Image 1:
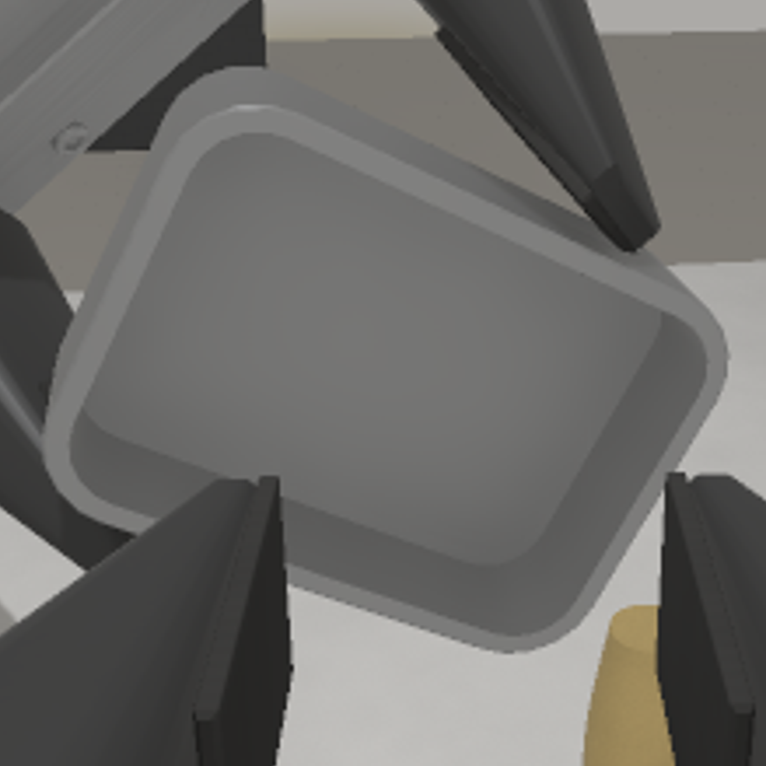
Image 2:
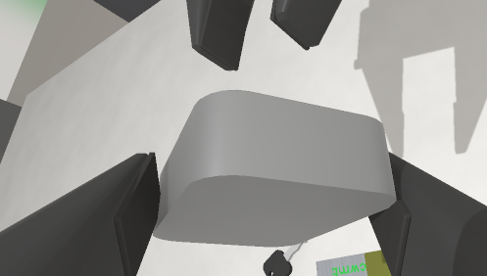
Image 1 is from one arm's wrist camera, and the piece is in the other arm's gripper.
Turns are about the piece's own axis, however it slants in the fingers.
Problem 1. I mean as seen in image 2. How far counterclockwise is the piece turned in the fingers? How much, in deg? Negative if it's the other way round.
-22
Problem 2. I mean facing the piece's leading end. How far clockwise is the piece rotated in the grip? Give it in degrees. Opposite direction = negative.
-22
